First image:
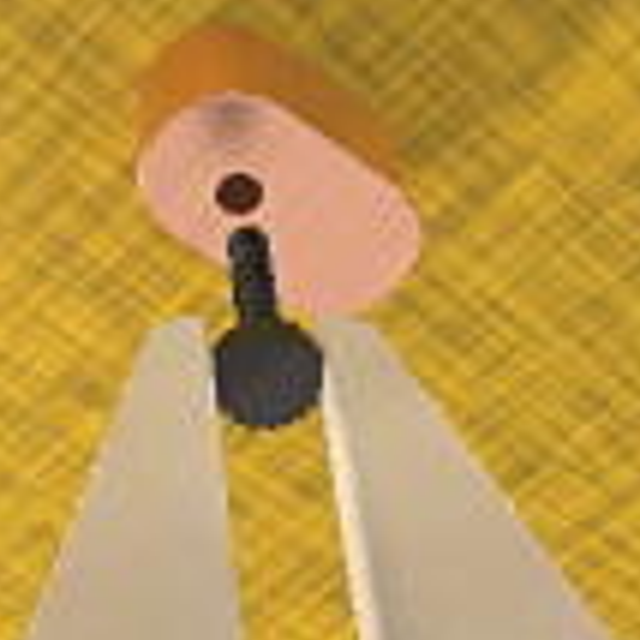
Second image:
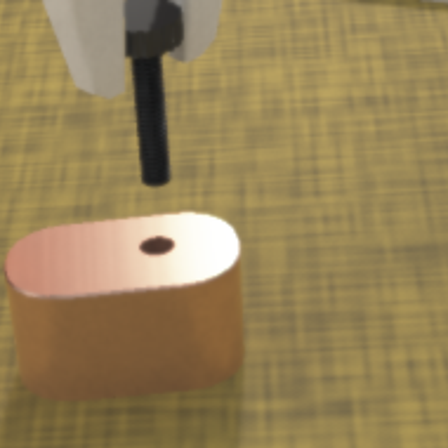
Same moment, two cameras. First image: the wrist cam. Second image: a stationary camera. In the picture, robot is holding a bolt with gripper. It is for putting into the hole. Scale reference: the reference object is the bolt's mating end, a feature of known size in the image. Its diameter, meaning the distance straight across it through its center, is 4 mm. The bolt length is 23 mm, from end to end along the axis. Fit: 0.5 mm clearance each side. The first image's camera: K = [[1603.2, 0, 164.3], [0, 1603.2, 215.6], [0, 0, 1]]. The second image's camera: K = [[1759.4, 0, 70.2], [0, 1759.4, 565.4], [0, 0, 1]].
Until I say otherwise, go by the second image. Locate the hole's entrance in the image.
(157, 245)

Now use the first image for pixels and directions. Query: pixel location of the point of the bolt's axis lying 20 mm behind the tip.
(265, 367)

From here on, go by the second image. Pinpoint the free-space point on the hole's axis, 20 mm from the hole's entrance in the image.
(146, 108)

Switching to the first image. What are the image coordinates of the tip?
(247, 241)

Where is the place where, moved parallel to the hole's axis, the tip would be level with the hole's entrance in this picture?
(240, 186)

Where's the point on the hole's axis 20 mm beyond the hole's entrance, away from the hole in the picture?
(255, 307)

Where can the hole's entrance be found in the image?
(239, 194)

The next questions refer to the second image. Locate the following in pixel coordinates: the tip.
(156, 180)

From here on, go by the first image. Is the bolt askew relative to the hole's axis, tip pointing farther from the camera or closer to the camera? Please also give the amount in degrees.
0°

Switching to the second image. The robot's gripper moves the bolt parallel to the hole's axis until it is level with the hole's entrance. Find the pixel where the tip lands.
(161, 248)

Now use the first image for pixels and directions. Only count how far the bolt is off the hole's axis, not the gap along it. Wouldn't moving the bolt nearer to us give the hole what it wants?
No

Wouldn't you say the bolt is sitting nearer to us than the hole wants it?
Yes

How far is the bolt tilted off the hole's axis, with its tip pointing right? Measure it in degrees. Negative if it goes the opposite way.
0

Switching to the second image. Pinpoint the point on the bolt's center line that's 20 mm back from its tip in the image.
(144, 34)

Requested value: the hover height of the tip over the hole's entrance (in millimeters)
10.2 mm

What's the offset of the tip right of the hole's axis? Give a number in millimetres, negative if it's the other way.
0.6

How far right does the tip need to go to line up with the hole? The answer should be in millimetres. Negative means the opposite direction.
-0.6
